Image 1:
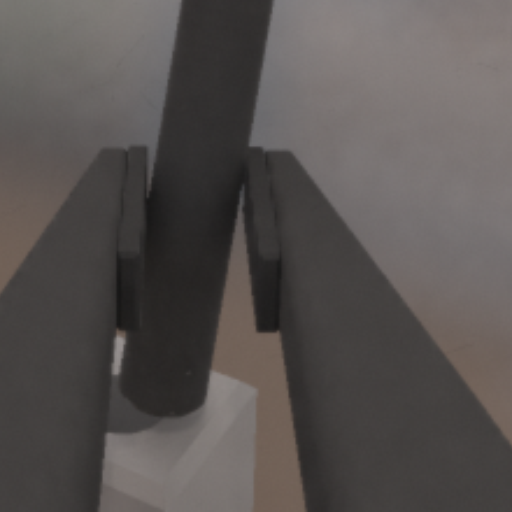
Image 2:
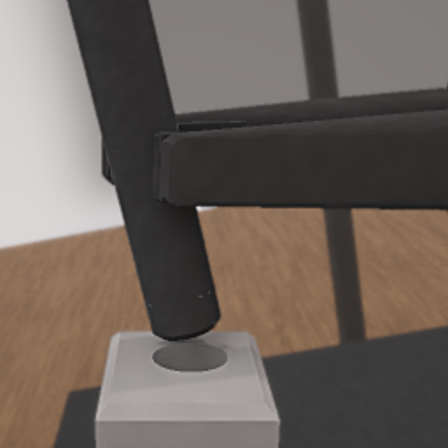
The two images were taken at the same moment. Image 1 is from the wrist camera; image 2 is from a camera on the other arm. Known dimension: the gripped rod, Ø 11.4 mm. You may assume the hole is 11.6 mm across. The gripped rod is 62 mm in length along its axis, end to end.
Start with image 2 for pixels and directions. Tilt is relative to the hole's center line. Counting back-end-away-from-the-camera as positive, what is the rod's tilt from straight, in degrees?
2 degrees
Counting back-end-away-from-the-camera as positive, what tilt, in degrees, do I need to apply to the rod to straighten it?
-2 degrees
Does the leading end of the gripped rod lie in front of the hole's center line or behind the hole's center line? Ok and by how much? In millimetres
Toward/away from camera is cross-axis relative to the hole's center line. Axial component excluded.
5.2 mm behind
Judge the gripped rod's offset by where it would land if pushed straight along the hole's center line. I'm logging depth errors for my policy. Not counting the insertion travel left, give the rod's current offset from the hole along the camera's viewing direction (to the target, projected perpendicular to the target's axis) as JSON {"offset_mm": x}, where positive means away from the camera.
{"offset_mm": 5.2}
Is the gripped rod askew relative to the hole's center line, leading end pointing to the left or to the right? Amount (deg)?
14° right
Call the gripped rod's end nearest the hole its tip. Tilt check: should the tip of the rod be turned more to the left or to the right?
left
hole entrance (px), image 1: (124, 402)
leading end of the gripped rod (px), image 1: (160, 398)
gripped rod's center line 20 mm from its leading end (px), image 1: (186, 244)
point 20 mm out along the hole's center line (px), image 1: (124, 262)
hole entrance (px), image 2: (190, 356)
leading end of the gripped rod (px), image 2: (188, 330)
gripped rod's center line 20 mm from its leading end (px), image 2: (158, 208)
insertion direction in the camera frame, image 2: [0.00, 0.95, 0.32]
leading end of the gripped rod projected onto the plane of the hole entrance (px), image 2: (188, 344)
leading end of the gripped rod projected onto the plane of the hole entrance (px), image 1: (160, 415)
